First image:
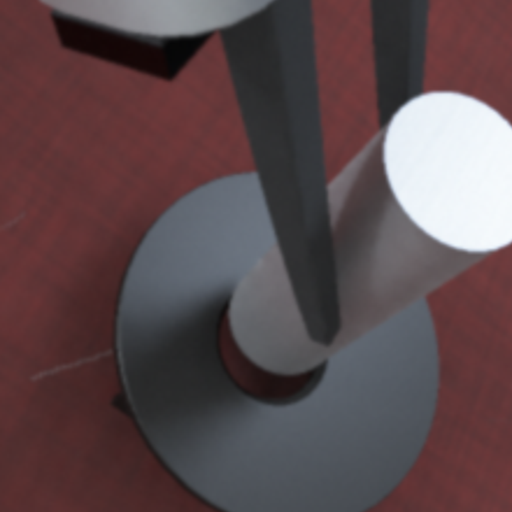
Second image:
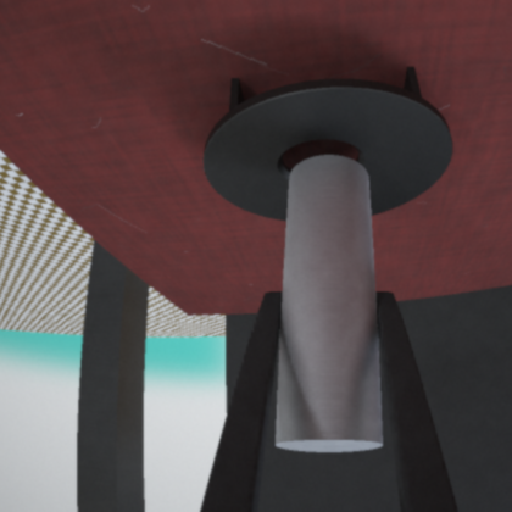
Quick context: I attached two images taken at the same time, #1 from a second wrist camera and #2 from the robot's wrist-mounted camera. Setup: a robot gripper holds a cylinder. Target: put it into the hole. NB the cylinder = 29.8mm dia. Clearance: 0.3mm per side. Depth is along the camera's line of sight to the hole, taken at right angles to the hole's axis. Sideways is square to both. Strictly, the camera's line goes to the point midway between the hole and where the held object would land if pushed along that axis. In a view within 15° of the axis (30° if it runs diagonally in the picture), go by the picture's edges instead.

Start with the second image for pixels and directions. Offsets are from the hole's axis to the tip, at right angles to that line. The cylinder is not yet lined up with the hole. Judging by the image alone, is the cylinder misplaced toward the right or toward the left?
Toward the right
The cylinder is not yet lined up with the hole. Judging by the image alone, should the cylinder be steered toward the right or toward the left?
Toward the left
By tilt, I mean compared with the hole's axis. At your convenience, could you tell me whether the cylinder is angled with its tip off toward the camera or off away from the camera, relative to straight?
Away
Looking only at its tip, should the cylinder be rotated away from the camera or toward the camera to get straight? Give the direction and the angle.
Toward the camera, 9°
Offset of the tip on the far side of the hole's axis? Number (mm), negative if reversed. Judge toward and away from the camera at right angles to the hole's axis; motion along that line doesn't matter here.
-4
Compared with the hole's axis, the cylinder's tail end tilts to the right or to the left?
left
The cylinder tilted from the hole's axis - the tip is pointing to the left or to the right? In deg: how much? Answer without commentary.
4 degrees right
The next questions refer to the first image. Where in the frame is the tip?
(284, 318)
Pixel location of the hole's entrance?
(274, 342)
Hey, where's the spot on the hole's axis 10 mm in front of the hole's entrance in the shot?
(291, 334)
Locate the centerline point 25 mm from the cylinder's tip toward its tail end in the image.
(318, 289)
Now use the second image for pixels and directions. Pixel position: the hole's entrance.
(321, 164)
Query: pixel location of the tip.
(329, 181)
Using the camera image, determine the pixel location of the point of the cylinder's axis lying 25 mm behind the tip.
(329, 238)
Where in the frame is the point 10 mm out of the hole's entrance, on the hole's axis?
(322, 186)
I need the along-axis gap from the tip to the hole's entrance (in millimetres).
10
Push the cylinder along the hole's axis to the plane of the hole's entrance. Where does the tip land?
(327, 158)
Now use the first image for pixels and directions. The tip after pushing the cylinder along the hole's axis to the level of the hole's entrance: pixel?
(267, 327)
